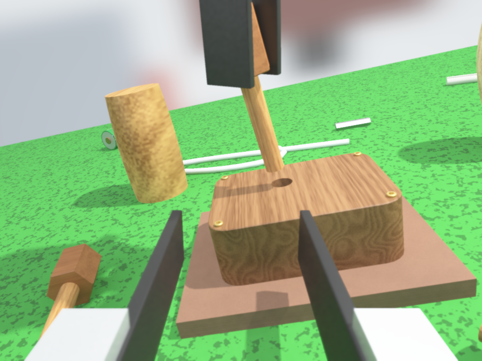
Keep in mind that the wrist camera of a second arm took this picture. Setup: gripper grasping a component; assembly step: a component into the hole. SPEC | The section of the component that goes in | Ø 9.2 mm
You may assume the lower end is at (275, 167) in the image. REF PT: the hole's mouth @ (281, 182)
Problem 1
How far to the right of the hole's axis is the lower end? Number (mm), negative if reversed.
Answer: -2.0
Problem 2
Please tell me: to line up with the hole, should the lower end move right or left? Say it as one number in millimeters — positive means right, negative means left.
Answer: 2.0
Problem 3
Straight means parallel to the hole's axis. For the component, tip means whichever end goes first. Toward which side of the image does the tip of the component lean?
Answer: Right
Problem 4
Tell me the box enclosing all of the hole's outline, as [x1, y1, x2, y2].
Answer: [270, 178, 292, 187]
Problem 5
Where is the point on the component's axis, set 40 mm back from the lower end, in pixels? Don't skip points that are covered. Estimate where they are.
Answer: (252, 91)
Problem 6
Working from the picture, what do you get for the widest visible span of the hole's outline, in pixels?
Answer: 22 px
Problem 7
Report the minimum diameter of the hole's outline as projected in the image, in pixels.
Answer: 9 px
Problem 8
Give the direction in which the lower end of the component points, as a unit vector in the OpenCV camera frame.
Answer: [0.30, 0.86, 0.41]
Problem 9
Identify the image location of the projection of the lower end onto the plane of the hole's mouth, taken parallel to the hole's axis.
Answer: (278, 185)
